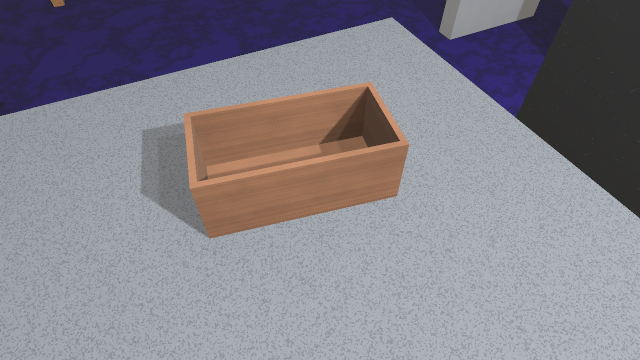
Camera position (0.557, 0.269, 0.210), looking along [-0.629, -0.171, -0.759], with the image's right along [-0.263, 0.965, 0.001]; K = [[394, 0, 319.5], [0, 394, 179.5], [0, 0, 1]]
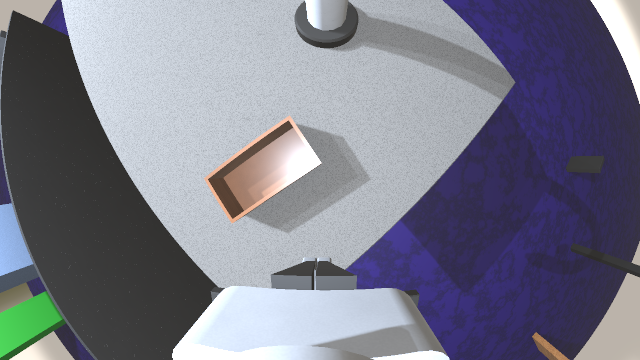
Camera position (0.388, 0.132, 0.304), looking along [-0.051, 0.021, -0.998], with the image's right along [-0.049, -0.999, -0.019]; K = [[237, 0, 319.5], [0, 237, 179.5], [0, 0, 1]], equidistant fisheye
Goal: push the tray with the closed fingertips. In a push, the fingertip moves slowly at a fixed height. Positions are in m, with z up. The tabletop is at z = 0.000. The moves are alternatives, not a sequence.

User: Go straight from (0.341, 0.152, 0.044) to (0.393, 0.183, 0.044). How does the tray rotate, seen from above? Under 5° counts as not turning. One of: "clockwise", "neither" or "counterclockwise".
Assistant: counterclockwise

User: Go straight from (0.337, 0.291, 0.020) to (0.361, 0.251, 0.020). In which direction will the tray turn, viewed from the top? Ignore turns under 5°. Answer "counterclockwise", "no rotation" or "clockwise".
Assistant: no rotation

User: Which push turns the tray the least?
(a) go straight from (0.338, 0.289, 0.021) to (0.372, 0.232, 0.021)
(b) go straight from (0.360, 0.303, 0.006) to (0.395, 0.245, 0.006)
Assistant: (a)

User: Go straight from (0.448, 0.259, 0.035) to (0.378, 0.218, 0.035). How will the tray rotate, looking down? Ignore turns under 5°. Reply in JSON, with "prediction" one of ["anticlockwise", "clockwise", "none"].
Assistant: {"prediction": "anticlockwise"}

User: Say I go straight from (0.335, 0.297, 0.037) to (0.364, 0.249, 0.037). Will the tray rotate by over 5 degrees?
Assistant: No.
